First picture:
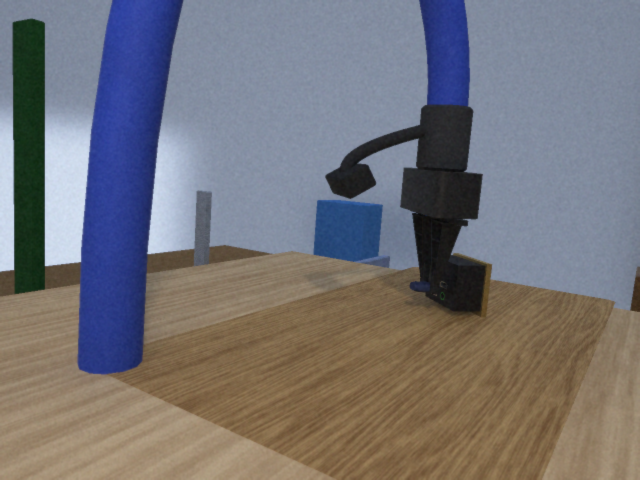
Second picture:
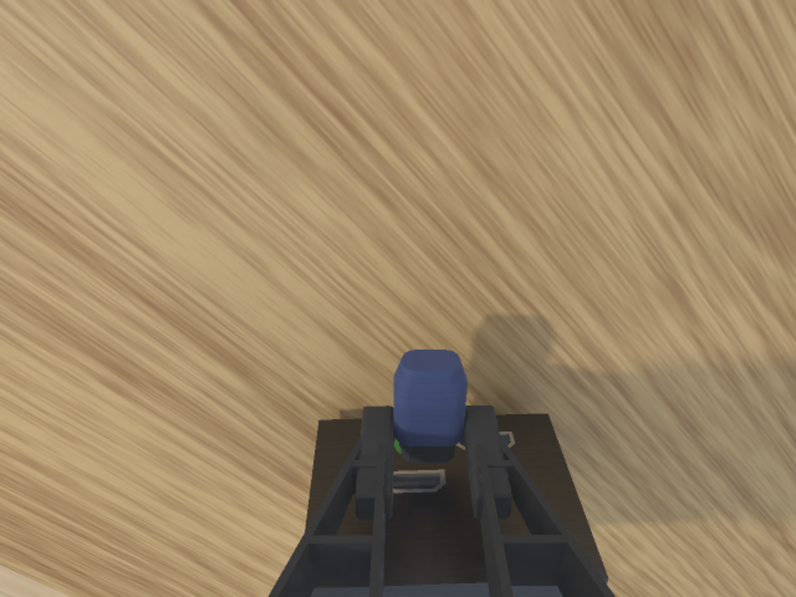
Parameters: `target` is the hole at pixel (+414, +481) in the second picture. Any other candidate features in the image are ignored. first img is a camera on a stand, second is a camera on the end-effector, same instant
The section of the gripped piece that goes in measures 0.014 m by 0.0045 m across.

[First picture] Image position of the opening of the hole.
(443, 284)
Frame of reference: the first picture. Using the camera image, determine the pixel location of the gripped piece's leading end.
(438, 287)
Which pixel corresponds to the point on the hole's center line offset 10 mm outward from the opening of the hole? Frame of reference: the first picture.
(435, 284)
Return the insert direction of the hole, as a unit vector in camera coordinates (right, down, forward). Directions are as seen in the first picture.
[0.96, 0.03, 0.27]
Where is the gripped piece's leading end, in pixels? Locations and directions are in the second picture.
(427, 456)
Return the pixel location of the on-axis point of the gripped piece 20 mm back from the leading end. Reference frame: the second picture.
(429, 400)
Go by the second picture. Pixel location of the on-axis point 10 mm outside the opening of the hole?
(414, 454)
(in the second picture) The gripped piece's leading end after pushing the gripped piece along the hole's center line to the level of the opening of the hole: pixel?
(427, 468)
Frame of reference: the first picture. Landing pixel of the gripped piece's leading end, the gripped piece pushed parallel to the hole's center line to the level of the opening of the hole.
(441, 287)
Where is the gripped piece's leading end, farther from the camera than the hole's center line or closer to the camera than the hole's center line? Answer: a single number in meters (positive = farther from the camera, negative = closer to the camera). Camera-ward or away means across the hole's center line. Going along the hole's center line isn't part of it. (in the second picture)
0.004
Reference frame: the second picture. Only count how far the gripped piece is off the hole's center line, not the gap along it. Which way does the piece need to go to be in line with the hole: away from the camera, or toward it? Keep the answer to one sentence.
It needs to go toward the camera.
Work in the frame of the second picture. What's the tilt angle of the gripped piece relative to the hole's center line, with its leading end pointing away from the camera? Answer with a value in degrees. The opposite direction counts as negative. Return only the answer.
2
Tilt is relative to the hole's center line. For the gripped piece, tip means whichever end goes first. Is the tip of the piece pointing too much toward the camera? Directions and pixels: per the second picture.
No
